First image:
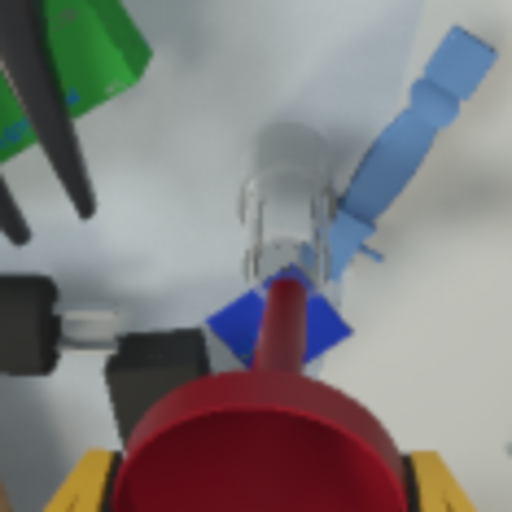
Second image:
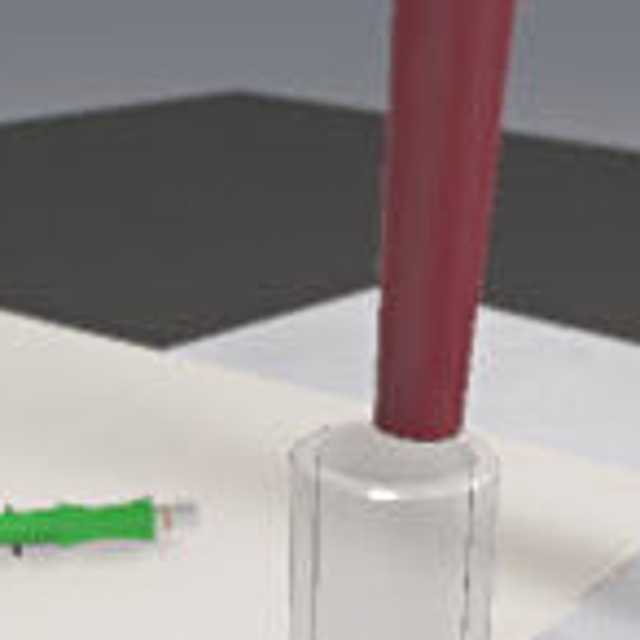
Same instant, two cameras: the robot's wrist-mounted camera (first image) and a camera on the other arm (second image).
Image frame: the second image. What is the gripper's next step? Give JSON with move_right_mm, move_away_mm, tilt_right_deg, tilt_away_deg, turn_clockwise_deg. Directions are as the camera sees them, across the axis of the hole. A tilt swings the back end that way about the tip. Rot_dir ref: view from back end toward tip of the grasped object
{"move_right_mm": -2.1, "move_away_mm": -6.4, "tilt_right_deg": -2, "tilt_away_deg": 2, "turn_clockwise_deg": 0}
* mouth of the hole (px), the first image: (286, 267)
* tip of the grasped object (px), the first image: (287, 294)
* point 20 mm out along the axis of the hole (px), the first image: (286, 310)
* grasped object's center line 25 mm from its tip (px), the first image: (280, 349)
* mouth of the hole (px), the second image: (395, 453)
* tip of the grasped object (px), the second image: (417, 424)
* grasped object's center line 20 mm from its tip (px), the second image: (434, 229)
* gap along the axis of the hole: 0.6 mm
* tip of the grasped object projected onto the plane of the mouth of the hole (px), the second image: (417, 430)
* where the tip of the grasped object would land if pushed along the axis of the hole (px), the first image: (287, 293)
